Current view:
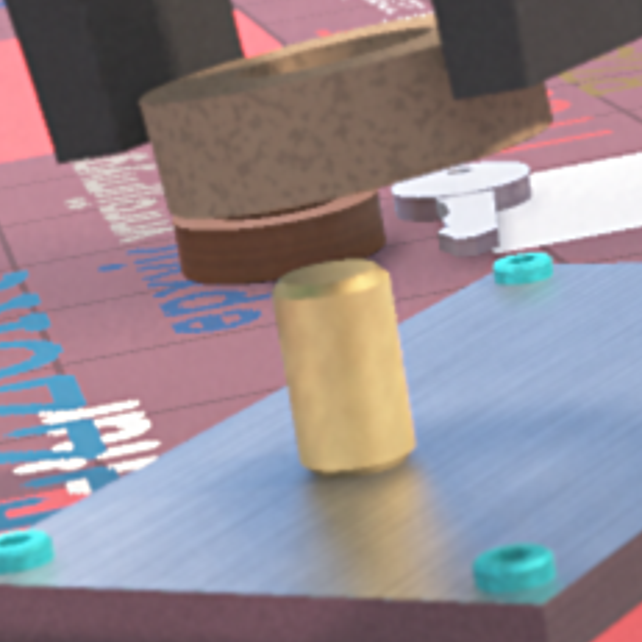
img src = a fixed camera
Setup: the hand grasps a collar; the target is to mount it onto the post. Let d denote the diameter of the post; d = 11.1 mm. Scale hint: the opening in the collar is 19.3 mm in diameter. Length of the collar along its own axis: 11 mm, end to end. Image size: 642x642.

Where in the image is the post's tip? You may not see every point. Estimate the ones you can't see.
(328, 272)

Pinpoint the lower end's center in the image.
(361, 166)

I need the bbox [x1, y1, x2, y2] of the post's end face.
[280, 260, 375, 285]

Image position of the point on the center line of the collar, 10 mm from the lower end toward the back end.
(336, 62)

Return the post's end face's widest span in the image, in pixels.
97 px

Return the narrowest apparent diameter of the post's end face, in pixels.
20 px

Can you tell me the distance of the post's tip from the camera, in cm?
31.3 cm

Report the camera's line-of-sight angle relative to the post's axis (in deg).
77.8°

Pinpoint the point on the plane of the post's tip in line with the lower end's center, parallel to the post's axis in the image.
(373, 243)

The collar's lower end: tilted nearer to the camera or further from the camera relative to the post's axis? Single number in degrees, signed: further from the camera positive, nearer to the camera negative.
-3.3

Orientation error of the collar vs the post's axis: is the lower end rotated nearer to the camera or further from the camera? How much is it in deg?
nearer, 3.3°

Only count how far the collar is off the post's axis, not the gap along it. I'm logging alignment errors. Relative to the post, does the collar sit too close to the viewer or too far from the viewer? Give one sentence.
It sits too far from the viewer.

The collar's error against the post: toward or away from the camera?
Away

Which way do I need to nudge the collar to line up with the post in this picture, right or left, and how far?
Left, 4.6 mm

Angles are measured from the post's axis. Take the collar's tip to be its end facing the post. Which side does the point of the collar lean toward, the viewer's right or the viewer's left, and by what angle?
The viewer's right, 4.6°
